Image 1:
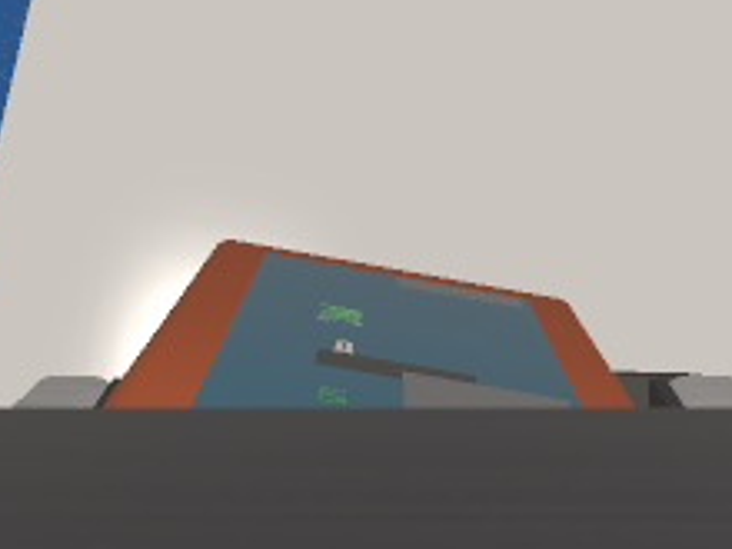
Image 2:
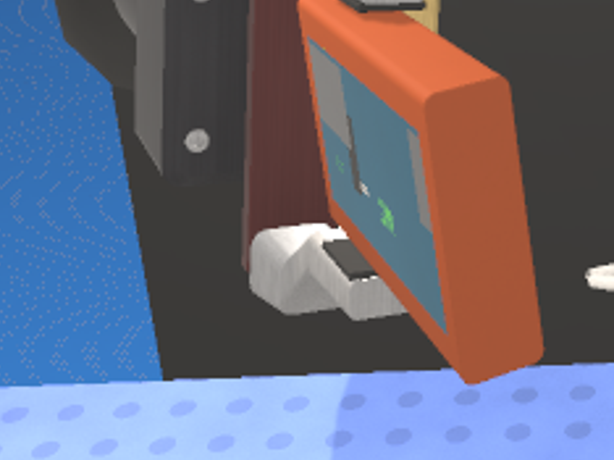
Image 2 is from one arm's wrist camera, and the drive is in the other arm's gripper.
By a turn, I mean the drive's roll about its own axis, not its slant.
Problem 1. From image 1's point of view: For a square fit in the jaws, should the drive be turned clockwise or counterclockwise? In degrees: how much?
counterclockwise, 10°

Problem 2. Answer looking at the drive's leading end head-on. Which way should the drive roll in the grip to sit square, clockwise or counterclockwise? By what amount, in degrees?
clockwise, 10°
